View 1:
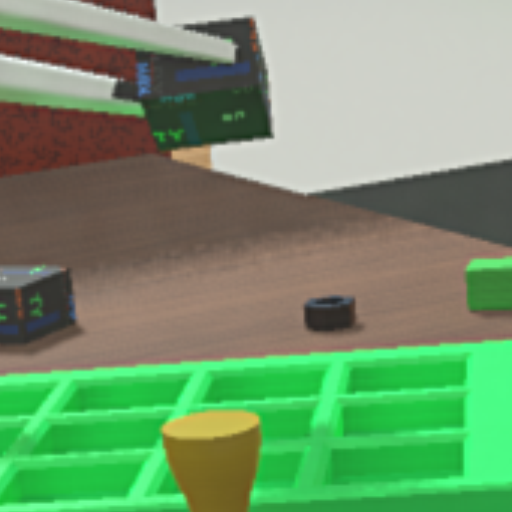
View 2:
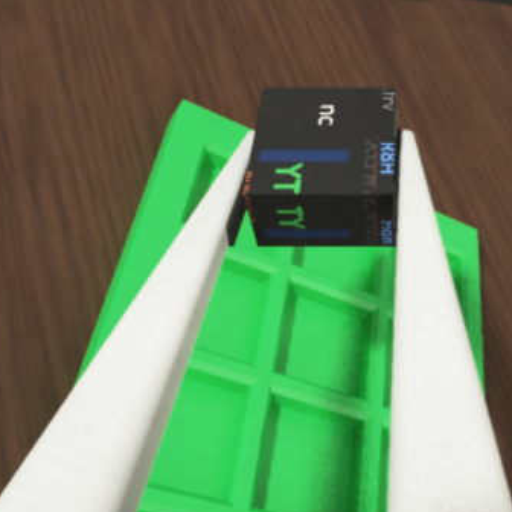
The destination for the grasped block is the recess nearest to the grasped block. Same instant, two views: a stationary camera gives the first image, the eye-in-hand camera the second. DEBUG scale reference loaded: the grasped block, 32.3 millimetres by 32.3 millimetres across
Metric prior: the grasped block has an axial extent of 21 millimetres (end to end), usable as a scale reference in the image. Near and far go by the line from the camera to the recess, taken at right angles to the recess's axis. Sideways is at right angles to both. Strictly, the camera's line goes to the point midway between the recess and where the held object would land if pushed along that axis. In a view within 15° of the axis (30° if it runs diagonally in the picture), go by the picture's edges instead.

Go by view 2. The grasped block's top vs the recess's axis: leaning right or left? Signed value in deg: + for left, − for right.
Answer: 28
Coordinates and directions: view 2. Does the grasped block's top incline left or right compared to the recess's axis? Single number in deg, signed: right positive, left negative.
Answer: -28
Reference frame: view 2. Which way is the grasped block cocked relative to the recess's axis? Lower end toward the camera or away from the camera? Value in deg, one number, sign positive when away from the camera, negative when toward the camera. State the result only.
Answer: 19
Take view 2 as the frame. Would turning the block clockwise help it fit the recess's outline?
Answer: Yes.
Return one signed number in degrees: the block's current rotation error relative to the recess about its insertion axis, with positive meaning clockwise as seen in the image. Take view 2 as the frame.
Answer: -2
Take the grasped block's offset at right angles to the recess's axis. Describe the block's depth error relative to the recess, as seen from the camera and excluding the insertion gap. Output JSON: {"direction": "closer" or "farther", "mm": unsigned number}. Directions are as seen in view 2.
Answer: {"direction": "closer", "mm": 7.2}
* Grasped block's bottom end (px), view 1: (207,119)
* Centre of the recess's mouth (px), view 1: (263,382)
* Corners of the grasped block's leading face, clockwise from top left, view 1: (138,100), (259,84), (273,138), (159,152)
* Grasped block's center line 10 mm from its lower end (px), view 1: (205,86)
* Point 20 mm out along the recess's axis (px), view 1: (256,313)
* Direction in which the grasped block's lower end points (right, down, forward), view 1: [0.07, 0.95, -0.30]
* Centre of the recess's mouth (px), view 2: (218,298)
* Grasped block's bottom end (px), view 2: (331,191)
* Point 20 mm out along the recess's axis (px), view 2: (245,268)
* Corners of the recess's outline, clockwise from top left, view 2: (181,237), (274,271), (257,362), (153,329)
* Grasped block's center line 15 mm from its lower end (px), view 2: (326,153)
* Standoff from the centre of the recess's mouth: 74.5 mm
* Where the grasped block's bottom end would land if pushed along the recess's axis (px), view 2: (212,320)
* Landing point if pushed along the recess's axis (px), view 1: (235,384)
